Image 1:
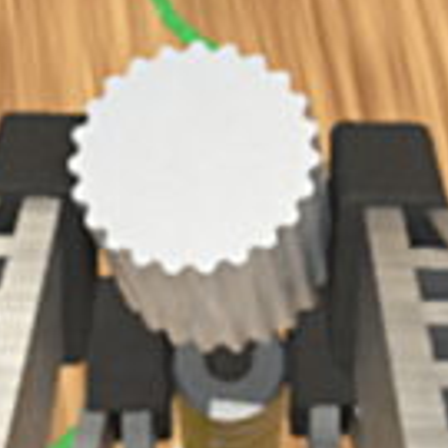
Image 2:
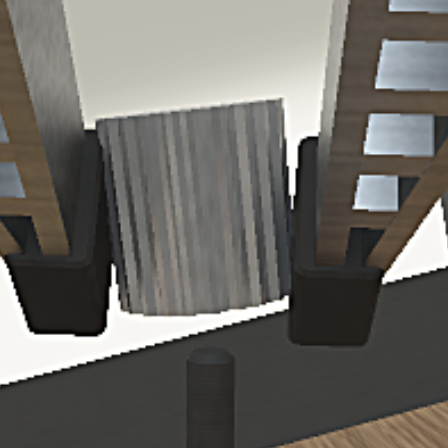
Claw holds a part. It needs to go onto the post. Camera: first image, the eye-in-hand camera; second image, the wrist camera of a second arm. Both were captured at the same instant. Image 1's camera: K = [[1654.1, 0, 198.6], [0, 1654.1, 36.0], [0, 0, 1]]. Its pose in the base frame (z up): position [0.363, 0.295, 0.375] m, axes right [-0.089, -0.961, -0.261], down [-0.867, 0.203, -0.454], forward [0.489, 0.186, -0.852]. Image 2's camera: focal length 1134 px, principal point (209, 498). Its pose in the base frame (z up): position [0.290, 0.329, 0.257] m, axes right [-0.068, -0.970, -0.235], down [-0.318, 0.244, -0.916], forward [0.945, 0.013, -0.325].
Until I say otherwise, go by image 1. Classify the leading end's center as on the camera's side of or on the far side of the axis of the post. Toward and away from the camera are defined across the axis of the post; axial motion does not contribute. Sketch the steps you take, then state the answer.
Image 1: leading end at (223, 244), post at (226, 253)
Image 2: leading end at (208, 298), post at (210, 350)
Let g be the gap along the axis, d the offset away from image 1's camera, and s the offset to the right in image 1
s ≈ -0.3 mm
In image 1 it looks 0.9 mm out along the axis: 0.34 g + 0.94 d = 0.9
In image 2 it looks 6.0 mm out along the axis: 0.97 g + 0.22 d = 6.0
Solving: g = 6.5 mm, d = -1.4 mm
Answer: Camera's side
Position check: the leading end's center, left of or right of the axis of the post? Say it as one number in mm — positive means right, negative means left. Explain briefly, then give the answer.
Leading end at (223, 244), post at (226, 253)
Gap along the axis ≈ 6.5 mm
Pushed straight on, it lands at (224, 268)
Its miss has a component of 2.7 px left
Scale that way ≈ 10.44 px/mm
Offset = 2.7 / 10.44 = 0.3 mm
Answer: -0.3
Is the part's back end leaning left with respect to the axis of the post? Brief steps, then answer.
Leading end at (223, 244)
20 mm back along its center line: (194, 157)
If it were straight, that would be at (222, 158)
The difference has a component of 27.2 px left
At about 12.26 px/mm, that's 27.2 / 12.26 = 2.2 mm
Its back end leans asin(2.2 / 20) = 6° that way, so its leading end points right
Answer: Yes
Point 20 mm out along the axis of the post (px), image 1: (225, 172)
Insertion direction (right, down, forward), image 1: [0.02, 0.46, 0.89]
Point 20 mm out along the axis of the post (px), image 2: (211, 174)
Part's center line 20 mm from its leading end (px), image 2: (189, 115)
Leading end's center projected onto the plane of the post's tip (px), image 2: (208, 353)
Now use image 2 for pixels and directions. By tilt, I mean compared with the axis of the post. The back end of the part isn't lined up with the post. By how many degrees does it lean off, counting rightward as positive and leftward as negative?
-6°
